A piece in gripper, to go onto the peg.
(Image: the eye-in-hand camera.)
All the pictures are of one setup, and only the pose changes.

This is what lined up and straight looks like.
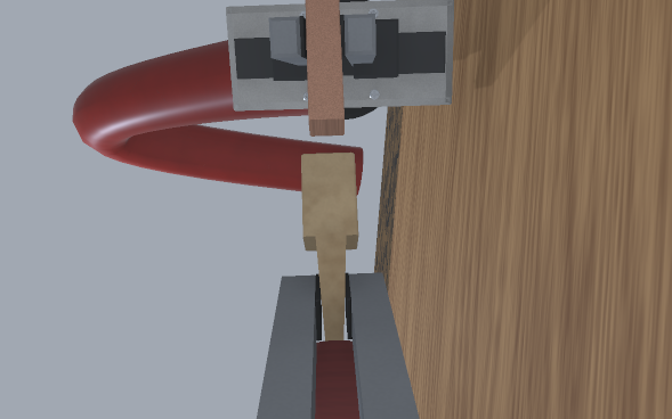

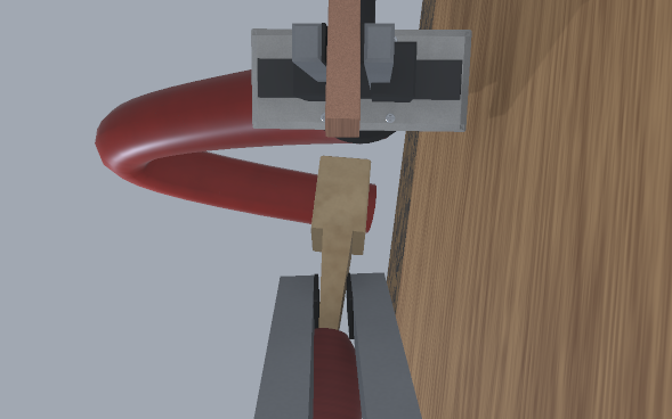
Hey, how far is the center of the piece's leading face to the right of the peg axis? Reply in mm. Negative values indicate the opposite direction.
1.0

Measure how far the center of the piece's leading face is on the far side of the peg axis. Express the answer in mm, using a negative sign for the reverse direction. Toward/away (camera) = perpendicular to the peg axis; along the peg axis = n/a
3.6

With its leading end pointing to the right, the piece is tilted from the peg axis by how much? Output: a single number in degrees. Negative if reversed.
4
